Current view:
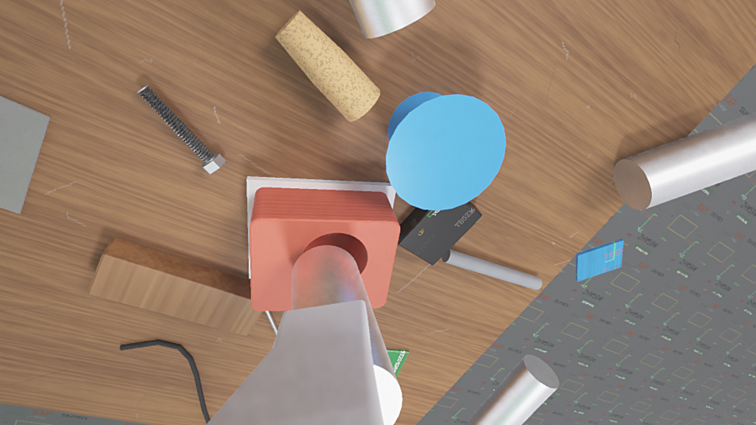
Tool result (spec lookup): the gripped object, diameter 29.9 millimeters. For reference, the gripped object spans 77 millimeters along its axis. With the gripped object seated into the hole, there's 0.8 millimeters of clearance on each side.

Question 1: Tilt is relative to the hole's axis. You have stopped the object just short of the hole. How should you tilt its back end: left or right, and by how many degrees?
Left, 1.9°
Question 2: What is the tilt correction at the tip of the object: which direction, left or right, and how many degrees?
Right, 1.9°
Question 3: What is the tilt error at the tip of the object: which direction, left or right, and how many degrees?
Left, 1.9°
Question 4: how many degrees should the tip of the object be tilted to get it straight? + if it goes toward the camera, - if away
+12.1°
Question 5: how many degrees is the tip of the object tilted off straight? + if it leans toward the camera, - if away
-12.1°
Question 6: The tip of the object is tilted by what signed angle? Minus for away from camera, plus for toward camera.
-12.1°
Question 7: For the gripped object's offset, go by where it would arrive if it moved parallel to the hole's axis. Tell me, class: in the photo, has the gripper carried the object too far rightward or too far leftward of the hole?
It has carried it too far leftward.
